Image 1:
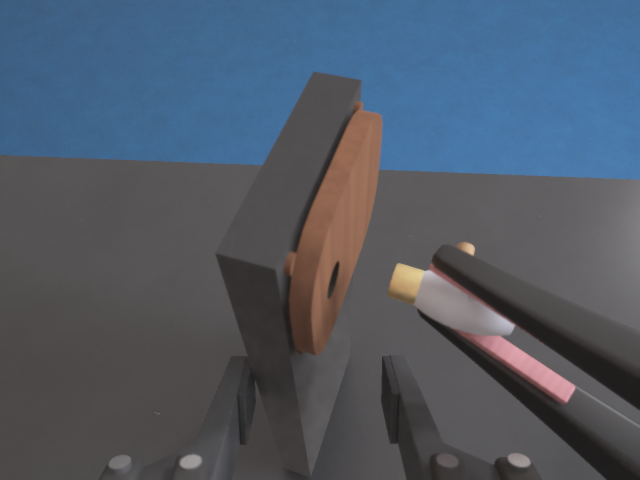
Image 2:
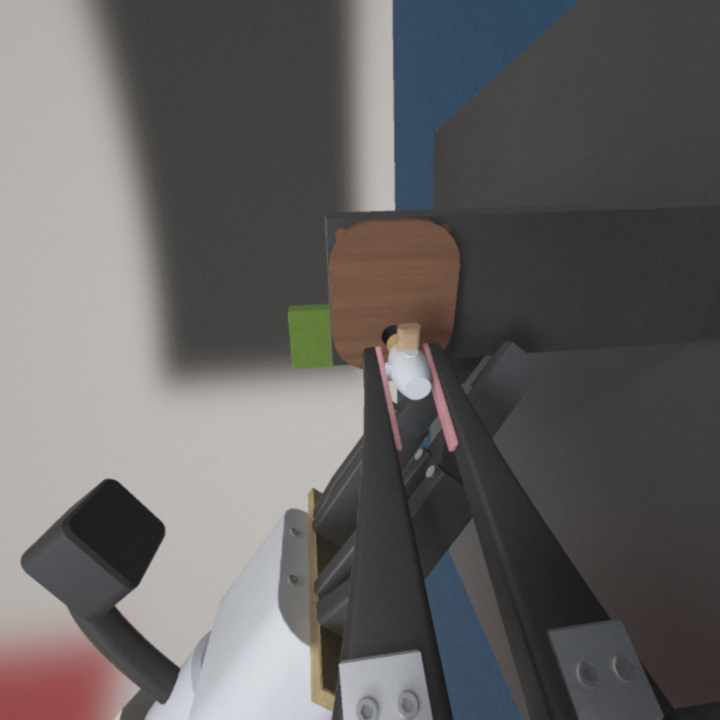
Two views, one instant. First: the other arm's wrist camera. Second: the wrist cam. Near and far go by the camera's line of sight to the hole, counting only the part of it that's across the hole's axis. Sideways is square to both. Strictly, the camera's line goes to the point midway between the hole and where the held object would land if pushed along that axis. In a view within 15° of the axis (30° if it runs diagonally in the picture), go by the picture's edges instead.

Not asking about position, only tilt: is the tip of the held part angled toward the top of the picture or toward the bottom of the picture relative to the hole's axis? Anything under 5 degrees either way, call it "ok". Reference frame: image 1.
ok
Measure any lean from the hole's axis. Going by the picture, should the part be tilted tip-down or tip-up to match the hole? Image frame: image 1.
tip-down
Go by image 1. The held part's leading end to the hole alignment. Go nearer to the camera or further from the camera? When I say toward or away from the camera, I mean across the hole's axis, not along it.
Nearer
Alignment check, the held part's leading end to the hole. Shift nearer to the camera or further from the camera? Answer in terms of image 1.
Nearer
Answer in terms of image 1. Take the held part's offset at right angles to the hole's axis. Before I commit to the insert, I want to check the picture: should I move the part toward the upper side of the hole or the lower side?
Move it toward the lower side in the picture.
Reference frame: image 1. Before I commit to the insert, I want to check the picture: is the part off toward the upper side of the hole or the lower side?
It's off toward the upper side in the picture.
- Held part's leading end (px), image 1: (392, 279)
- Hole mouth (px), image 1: (333, 279)
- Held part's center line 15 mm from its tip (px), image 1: (452, 298)
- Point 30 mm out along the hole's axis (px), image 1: (453, 312)
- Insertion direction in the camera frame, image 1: [-0.95, -0.24, 0.22]
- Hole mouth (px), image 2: (393, 335)
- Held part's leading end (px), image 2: (397, 343)
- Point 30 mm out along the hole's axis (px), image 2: (408, 373)
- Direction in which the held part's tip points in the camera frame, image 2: [-0.13, -0.51, 0.85]
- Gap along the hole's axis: 14.1 mm
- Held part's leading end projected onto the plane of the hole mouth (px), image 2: (391, 327)
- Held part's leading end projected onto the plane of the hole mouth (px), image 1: (338, 265)
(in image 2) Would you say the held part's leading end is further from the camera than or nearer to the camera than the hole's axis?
Nearer
